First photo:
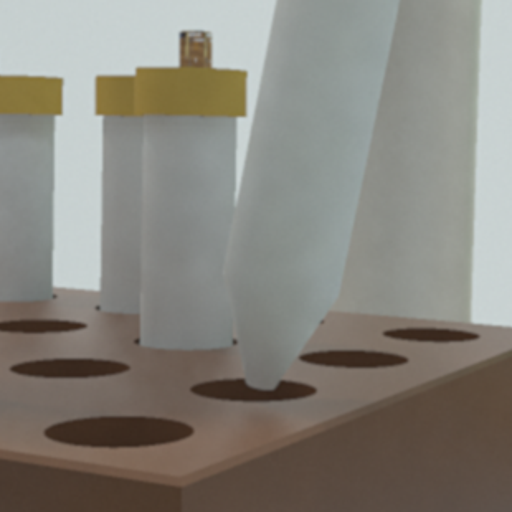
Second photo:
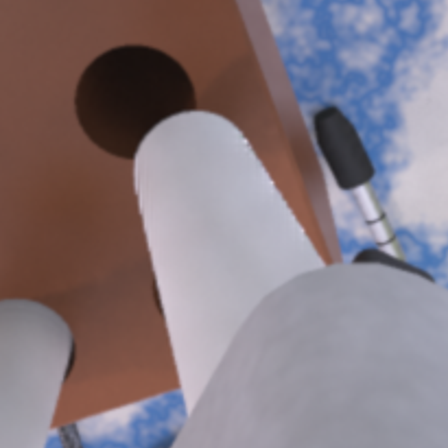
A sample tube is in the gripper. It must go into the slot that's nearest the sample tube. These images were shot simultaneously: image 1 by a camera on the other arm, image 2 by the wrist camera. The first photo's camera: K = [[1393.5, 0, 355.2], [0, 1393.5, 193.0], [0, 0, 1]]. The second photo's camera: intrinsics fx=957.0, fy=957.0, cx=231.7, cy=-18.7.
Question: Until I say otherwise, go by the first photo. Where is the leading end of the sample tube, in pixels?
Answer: (260, 385)
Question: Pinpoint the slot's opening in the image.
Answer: (253, 389)
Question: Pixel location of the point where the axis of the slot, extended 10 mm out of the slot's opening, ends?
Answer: (254, 337)
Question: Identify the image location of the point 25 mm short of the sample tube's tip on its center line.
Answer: (287, 252)
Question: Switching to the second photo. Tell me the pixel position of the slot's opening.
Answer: (135, 103)
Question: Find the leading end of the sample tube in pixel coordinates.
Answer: (179, 136)
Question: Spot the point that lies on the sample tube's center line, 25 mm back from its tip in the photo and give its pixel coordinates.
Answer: (198, 181)
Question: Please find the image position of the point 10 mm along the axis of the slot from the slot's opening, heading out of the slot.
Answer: (130, 121)
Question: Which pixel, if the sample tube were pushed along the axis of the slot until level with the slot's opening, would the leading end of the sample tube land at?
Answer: (180, 131)
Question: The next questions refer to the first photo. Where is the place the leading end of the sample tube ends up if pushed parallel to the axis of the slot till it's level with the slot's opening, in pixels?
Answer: (260, 400)
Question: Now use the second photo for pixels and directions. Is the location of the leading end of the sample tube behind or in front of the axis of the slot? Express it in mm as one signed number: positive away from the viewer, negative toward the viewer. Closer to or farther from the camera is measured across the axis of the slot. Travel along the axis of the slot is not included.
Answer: 3.9
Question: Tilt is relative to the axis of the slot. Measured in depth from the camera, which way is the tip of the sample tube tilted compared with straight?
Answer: Away from the camera
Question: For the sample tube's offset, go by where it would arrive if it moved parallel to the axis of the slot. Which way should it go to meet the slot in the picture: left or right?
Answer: Left
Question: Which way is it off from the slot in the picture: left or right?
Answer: Right
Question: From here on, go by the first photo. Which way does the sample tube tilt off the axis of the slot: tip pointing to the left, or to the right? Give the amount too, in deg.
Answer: left, 10°
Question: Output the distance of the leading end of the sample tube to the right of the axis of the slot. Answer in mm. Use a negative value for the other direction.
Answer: 1.2
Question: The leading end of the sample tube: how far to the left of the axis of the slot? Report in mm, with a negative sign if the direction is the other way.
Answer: -1.2
